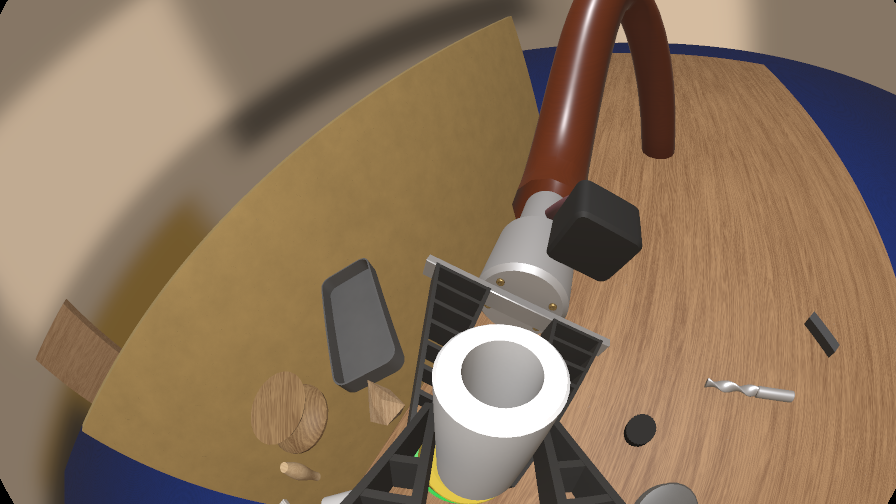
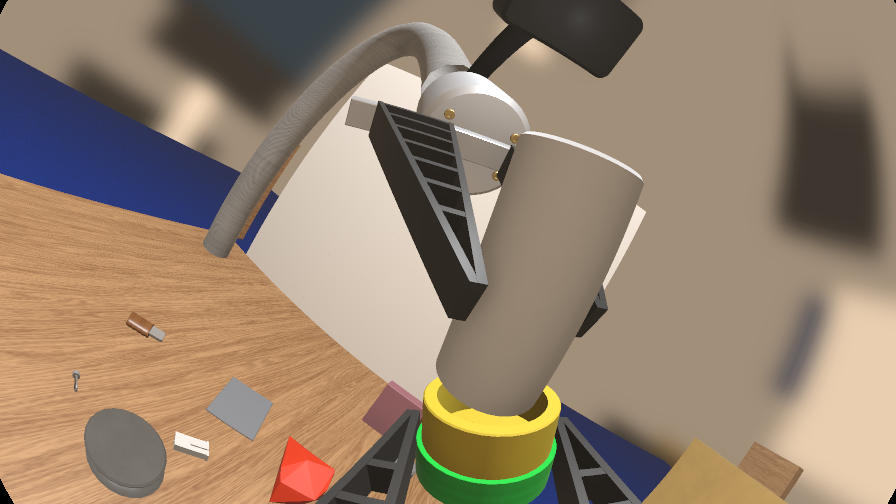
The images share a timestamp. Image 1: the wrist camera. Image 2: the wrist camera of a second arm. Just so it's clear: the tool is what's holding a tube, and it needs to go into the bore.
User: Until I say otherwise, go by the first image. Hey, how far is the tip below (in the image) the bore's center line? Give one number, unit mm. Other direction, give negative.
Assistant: 2
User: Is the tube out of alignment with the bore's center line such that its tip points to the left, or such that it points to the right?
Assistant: right
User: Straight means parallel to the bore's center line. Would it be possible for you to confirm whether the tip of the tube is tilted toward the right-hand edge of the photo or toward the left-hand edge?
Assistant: It is tilted toward the right-hand edge.
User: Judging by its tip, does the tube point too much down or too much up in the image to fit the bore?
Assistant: down
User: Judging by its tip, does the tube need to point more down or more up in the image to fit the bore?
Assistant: up
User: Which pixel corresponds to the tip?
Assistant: [478, 462]
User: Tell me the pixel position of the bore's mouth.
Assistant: [471, 457]
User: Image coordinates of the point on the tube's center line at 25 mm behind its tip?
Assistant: [485, 437]
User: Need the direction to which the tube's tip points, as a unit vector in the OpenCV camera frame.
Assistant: [-0.02, 0.84, 0.54]
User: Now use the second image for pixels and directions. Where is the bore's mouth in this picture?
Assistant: [492, 395]
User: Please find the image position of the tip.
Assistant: [488, 376]
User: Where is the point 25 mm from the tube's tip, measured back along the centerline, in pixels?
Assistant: [526, 297]
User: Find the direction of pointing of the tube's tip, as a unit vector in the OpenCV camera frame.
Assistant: [-0.31, 0.91, 0.28]
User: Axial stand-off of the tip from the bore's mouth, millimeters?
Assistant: 5 mm
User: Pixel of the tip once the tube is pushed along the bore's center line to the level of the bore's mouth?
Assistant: [486, 393]
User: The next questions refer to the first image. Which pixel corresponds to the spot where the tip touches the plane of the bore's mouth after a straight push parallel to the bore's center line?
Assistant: [474, 462]
